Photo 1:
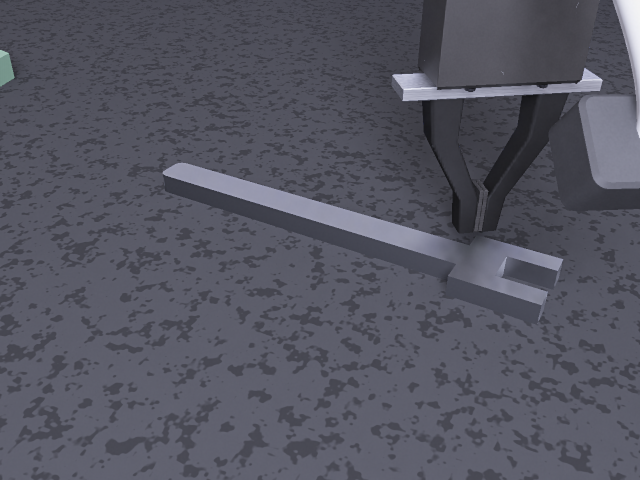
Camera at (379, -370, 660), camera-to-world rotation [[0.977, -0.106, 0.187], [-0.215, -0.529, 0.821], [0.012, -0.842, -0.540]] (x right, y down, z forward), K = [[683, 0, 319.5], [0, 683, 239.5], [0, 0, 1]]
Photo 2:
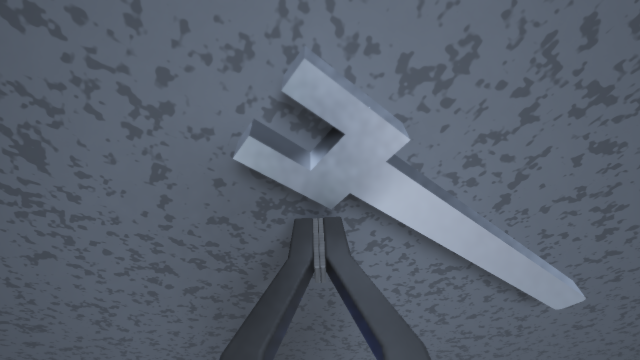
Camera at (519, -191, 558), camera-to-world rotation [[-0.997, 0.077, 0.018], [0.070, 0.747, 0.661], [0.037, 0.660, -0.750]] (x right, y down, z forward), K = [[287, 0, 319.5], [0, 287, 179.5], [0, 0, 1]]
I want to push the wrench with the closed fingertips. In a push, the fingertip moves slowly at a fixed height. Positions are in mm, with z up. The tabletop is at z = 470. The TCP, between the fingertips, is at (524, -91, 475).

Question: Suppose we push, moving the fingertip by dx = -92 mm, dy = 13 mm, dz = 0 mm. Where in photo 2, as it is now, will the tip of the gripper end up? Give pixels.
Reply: (515, 229)

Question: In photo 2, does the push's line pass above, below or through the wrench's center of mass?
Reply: Through it

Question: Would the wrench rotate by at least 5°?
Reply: No
